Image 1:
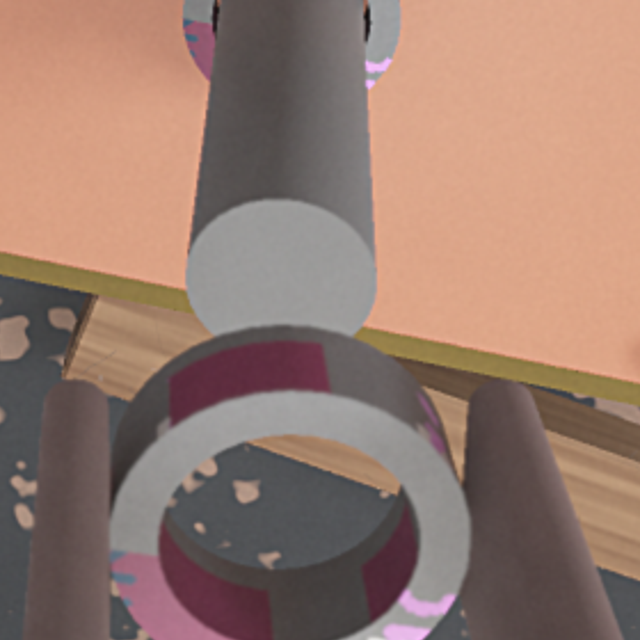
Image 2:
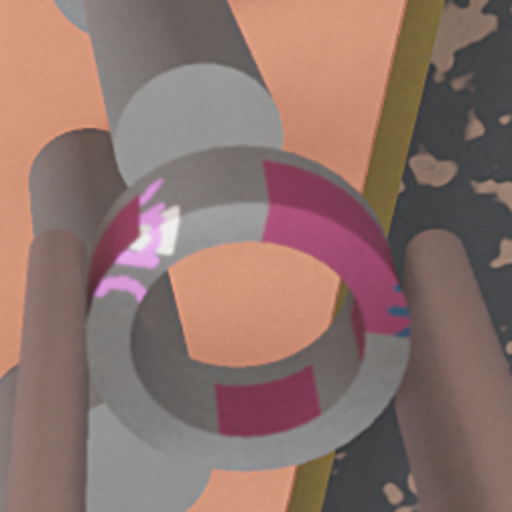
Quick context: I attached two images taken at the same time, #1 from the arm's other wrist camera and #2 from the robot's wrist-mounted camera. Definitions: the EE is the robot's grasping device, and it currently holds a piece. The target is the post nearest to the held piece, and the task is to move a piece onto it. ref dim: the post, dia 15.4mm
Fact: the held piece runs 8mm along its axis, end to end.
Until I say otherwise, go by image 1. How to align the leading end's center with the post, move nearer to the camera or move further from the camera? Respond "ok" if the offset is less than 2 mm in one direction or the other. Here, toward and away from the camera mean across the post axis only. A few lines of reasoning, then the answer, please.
Image 1: leading end at x=279, y=468, post at x=280, y=281
Image 2: leading end at x=238, y=275, post at x=199, y=142
Let g be the gap along the axis, d the offset away from image 1's camera, and s the offset to the right in image 1
s ≈ 0.4 mm
In image 1 it looks 12.5 mm out along the axis: 0.57 g + 0.83 d = 12.5
In image 2 it looks 10.4 mm out along the axis: 0.48 g - 0.84 d - 0.26 s = 10.4
Solving: g = 21.9 mm, d = 0.0 mm
So: ok
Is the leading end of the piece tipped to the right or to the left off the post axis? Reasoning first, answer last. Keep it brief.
Leading end at x=279, y=468
10 mm back along its center line: x=291, y=568
If it were straight, that would be at x=275, y=575
The difference has a component of 16.0 px to the right
At about 16.06 px/mm, that's 16.0 / 16.06 = 1.0 mm
Its rear end leans asin(1.0 / 10) = 6° that way, so its leading end points to the left
So: Left
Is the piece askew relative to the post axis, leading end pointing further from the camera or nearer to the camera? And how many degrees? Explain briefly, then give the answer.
If it were straight, the piece would be seen about 40° from end-on
It's seen about 37° from end-on
Its rear end leans 40 - 37 = 3° nearer to the camera, so its leading end points further from the camera
So: Further, 3°
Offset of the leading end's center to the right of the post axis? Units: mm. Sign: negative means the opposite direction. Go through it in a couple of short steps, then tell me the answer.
Leading end at x=279, y=468, post at x=280, y=281
Gap along the axis ≈ 22.1 mm
Pushed straight on, it lands at x=285, y=282
Its miss has a component of 5.3 px to the right
Scale that way ≈ 12.56 px/mm
Offset = 5.3 / 12.56 = 0.4 mm
So: +0.4
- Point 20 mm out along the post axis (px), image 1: x=273, y=447
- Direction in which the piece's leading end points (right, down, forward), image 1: [0.03, -0.34, 0.94]
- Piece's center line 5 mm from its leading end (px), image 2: x=244, y=317
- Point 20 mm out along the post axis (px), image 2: x=239, y=261
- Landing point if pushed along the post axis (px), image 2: x=194, y=141
